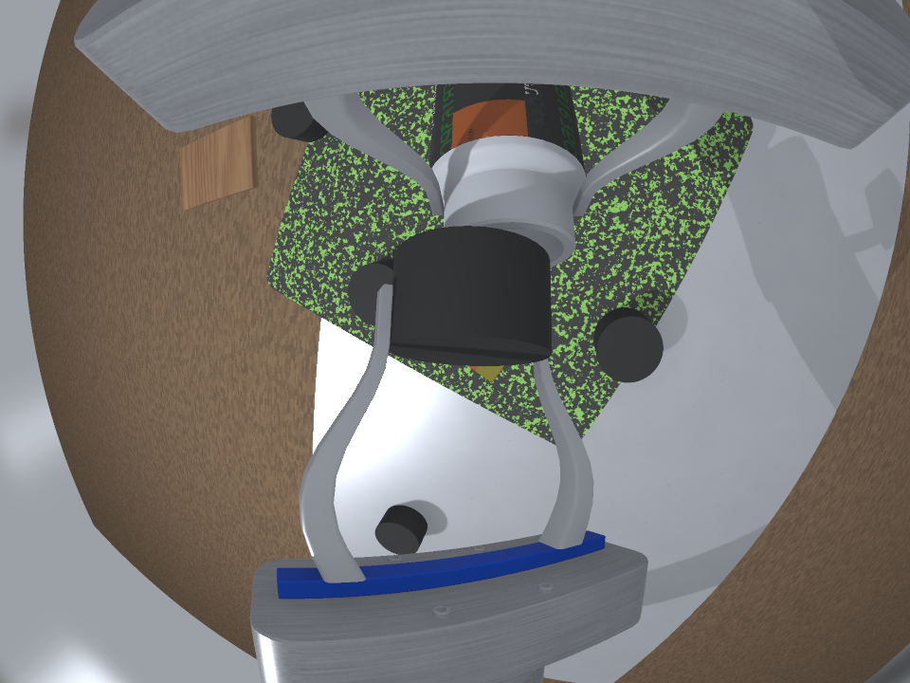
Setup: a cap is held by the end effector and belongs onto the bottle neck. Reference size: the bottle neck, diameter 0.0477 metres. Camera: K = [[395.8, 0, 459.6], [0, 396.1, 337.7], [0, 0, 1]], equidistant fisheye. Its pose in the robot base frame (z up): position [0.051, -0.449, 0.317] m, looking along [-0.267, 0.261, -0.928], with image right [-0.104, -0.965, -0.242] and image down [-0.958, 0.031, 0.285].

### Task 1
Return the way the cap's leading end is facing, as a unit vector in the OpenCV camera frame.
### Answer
[0.04, -0.98, 0.21]
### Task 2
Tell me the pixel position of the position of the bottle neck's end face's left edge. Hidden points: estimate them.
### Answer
(445, 252)
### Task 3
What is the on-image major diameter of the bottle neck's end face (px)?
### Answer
128 px
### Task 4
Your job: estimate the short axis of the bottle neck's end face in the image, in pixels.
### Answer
51 px
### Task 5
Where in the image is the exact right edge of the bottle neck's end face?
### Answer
(572, 252)
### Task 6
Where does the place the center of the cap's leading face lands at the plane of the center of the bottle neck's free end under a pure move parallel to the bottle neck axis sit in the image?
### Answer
(472, 245)
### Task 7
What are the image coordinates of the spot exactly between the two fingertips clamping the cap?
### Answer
(469, 298)
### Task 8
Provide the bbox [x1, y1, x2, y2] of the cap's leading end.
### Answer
[395, 225, 549, 288]
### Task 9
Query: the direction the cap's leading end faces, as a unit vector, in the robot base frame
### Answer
[0.87, -0.02, -0.49]
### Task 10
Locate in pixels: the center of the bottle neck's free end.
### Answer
(509, 251)
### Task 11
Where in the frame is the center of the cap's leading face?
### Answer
(472, 262)
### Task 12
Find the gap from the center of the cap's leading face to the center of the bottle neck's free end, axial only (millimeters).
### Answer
6 mm
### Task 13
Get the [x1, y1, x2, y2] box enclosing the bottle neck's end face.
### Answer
[445, 222, 573, 273]
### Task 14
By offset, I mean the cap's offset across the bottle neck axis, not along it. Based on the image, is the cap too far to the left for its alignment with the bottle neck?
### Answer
Yes
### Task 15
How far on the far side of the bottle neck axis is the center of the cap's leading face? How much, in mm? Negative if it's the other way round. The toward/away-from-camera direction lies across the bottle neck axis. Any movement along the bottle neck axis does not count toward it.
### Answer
-6
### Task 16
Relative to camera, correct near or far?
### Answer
Far
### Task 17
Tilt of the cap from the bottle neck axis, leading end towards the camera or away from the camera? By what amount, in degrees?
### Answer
away, 1.6 deg
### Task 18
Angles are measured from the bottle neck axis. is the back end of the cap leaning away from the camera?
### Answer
no
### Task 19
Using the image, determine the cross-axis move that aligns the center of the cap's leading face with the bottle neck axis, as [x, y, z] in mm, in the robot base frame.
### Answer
[-3.7, -11.7, -7.2]
